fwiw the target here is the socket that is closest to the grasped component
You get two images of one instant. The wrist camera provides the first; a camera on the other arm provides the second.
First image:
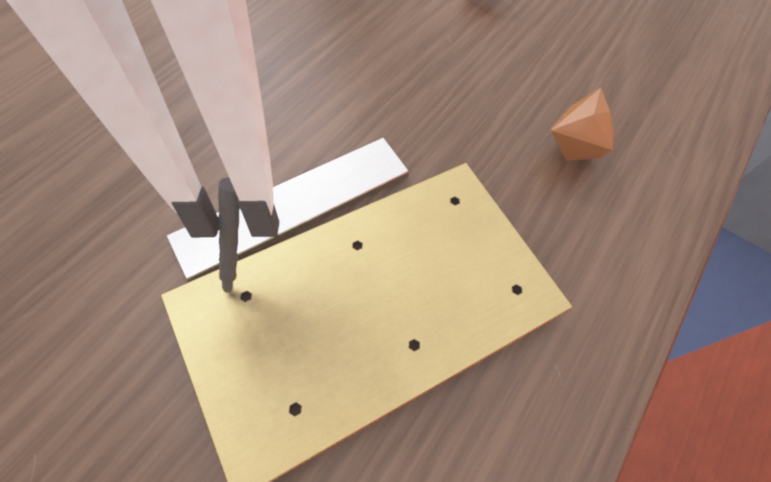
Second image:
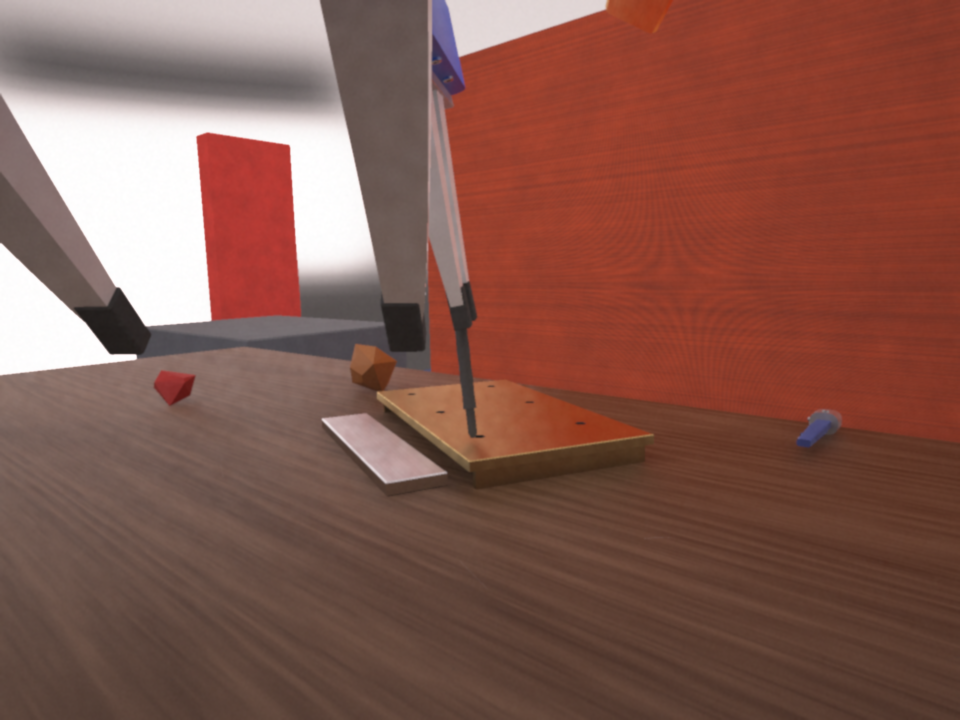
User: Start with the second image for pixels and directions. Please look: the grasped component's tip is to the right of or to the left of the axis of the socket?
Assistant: left
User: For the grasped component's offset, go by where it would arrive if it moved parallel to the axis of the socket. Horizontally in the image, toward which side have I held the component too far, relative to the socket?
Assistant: The left.
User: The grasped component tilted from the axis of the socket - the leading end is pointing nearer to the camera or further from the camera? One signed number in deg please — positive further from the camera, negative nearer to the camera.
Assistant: -14
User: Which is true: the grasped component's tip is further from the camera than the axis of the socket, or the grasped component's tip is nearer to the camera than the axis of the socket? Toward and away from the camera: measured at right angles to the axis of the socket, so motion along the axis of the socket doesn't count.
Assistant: nearer
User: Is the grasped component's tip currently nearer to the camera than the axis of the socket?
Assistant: yes
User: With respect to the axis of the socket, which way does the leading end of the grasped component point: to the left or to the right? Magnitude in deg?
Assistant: right, 5°
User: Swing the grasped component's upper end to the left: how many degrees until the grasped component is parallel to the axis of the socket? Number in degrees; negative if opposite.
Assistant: -5
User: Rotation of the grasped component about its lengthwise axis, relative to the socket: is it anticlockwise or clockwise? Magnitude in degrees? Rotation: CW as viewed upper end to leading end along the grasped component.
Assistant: clockwise, 21°
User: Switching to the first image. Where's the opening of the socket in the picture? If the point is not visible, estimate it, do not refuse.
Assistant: (245, 296)
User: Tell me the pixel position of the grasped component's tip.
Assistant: (227, 290)
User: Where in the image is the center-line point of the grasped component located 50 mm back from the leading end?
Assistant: (228, 227)
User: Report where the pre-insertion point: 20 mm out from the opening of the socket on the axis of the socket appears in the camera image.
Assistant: (235, 279)
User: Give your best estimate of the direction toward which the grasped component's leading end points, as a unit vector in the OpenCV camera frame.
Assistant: [-0.29, 0.54, 0.79]
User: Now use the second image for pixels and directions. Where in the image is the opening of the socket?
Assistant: (479, 436)
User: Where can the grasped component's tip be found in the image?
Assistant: (473, 437)
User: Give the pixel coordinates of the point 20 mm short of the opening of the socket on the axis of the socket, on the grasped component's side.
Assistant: (478, 394)
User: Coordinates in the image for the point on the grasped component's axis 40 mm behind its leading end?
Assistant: (463, 351)
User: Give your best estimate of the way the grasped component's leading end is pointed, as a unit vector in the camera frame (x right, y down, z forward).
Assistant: [0.12, 0.99, -0.10]
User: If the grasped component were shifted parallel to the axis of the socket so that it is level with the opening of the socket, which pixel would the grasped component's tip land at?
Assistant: (473, 441)
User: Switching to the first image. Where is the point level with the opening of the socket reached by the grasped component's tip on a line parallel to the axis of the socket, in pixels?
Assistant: (228, 291)
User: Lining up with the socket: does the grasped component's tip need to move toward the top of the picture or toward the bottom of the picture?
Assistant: down
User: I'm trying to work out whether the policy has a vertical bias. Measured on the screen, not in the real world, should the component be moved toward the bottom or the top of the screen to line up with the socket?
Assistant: Bottom
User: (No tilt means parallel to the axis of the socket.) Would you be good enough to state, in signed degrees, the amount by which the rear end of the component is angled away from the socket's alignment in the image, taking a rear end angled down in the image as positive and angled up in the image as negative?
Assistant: -7°
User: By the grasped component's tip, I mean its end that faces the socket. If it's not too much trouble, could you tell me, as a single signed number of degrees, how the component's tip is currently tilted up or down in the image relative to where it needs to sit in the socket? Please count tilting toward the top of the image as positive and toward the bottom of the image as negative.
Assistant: -7°
